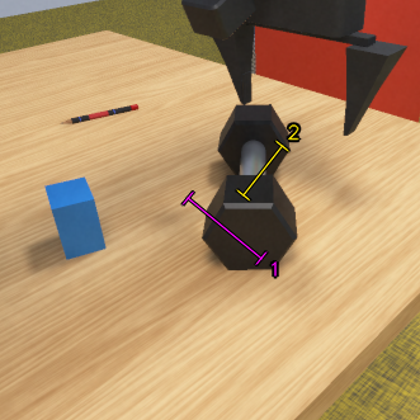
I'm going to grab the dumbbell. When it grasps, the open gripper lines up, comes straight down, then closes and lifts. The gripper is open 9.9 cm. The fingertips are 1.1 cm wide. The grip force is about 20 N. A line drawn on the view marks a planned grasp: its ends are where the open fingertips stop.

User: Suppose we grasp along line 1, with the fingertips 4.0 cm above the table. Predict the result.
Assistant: It slips out of the fingers as they lift.
